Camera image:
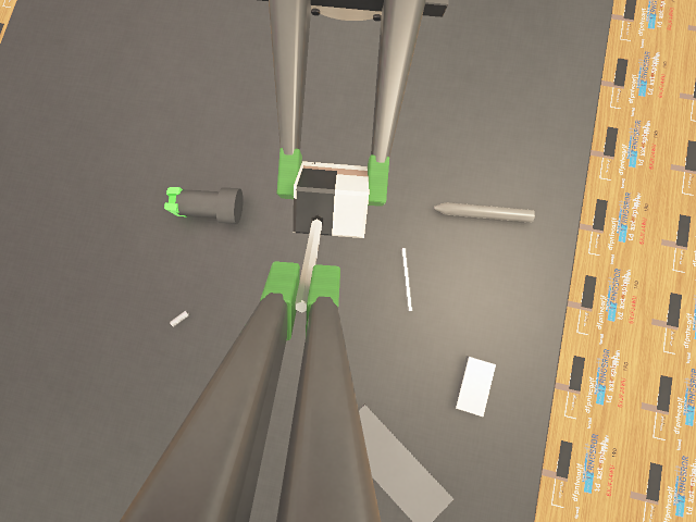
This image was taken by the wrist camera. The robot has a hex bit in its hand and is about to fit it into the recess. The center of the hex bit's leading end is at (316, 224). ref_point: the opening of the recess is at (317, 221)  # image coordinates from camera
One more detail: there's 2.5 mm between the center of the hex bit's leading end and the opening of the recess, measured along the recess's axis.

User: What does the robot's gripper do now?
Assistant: It's lined up and straight, so guide it straight in.

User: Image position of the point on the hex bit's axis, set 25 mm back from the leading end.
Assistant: (312, 249)

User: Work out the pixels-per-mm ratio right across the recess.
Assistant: 2.1

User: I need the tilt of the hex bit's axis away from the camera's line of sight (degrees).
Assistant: 26

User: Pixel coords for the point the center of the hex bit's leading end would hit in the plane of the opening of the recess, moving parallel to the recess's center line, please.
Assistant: (317, 221)

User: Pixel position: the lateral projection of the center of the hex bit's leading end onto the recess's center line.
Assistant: (317, 223)

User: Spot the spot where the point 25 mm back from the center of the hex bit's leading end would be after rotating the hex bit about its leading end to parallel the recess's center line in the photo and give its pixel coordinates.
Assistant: (312, 249)
